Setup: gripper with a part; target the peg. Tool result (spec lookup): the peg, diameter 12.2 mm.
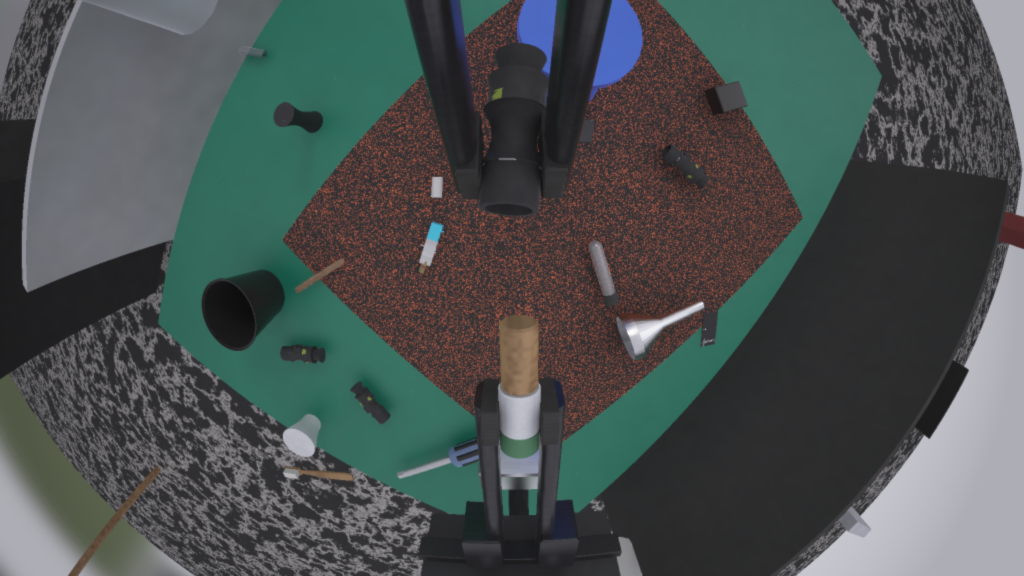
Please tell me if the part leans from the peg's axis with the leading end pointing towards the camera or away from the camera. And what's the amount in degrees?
towards, 20.8°
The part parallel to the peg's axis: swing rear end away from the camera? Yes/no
no
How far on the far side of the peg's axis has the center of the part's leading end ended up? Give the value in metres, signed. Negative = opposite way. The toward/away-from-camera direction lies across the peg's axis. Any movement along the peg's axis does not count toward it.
-0.0027
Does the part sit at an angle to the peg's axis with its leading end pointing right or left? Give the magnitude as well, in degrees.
left, 4.8°
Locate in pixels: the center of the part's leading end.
(508, 209)
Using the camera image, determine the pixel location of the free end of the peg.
(518, 321)
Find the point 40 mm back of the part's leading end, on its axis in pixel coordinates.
(518, 83)
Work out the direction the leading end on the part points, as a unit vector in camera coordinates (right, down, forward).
[-0.07, 1.00, -0.02]
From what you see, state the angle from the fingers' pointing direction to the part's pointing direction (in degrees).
76.0°
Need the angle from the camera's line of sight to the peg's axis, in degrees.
64.9°
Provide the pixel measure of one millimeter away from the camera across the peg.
1.4
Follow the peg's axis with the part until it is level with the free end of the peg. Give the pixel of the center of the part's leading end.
(510, 325)
